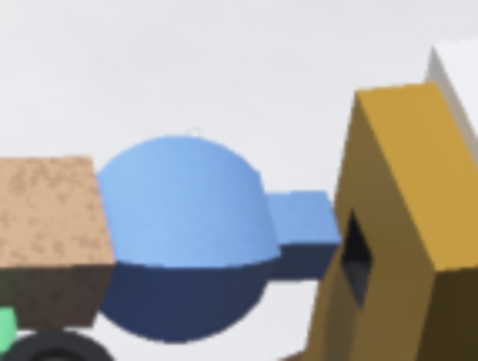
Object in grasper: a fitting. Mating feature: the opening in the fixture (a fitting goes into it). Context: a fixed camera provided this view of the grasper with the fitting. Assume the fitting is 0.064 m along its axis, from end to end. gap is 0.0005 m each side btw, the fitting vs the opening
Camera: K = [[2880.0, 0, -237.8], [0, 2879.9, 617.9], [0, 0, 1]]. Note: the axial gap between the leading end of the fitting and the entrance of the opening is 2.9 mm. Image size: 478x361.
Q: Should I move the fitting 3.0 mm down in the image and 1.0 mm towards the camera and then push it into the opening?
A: Not yet. Swing the fitting's back end 4° down in the image and 3° away from the camera, pivoting on its tip. Turn it 11° counterclockwise, as seen from its back end. Then make that move, and slide it straight in.
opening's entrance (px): [356, 260]
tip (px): [325, 235]
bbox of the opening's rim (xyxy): [340, 208, 372, 312]
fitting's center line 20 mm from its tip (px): [148, 240]
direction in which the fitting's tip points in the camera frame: [0.99, -0.05, 0.15]
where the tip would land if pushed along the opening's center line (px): [351, 233]
